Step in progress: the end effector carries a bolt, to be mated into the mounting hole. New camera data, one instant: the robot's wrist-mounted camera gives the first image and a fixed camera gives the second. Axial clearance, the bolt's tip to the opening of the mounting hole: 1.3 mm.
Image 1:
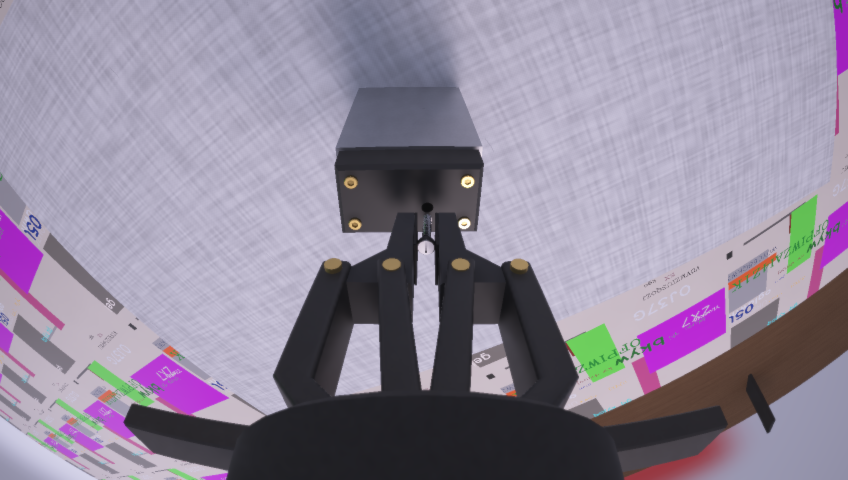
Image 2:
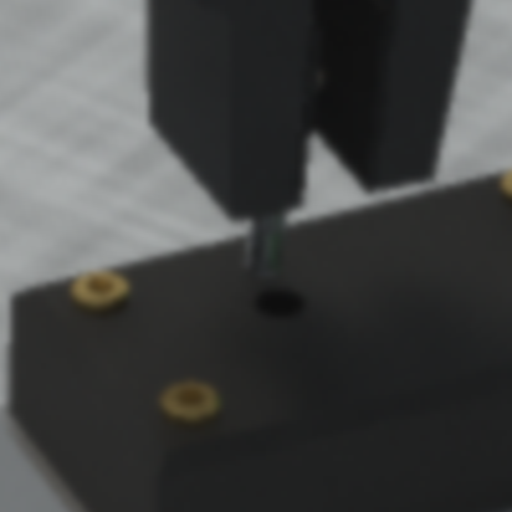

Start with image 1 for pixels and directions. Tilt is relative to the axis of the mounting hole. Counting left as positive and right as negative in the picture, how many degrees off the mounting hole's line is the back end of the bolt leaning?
3°

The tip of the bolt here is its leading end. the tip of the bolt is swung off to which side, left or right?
right

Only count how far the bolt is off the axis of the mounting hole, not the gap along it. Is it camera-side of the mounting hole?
No.

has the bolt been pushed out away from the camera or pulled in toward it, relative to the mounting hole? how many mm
pushed out away from the camera, 3.5 mm

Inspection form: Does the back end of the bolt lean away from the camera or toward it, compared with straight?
The back end leans 4° toward the camera.
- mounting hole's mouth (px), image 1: (427, 207)
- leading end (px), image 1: (427, 217)
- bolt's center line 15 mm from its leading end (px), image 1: (426, 241)
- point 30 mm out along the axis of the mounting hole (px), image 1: (431, 263)
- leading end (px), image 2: (261, 267)
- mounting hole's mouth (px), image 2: (279, 303)
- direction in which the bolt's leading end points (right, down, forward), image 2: [-0.10, 0.68, 0.73]
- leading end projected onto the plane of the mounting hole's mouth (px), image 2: (260, 280)
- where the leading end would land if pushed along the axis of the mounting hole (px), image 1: (427, 215)
